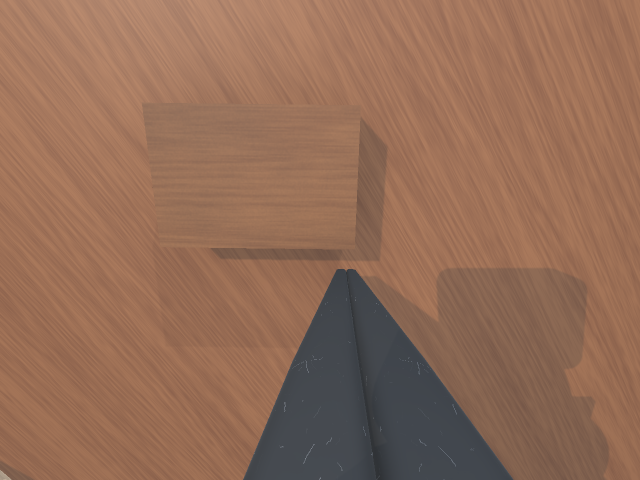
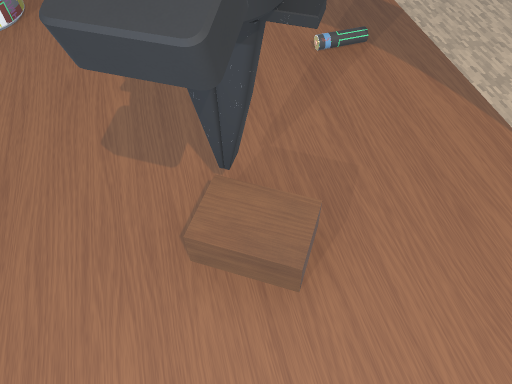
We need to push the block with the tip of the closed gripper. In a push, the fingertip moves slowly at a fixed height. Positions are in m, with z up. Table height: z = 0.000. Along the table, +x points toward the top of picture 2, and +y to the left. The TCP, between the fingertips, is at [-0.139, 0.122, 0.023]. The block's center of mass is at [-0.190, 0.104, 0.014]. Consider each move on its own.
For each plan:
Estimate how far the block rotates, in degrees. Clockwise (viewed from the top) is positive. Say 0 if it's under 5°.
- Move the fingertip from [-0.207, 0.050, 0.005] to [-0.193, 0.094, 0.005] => 0
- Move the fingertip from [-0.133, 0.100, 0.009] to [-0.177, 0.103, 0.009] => 0
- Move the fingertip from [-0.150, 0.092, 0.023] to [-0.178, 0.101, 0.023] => 0
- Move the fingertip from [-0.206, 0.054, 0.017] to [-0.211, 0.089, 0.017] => 14
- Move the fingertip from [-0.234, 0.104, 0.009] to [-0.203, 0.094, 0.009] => -17
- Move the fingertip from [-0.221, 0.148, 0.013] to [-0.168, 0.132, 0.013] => 47
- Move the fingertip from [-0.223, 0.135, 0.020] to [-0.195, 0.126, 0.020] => 21
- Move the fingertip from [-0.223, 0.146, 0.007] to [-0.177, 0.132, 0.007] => 40
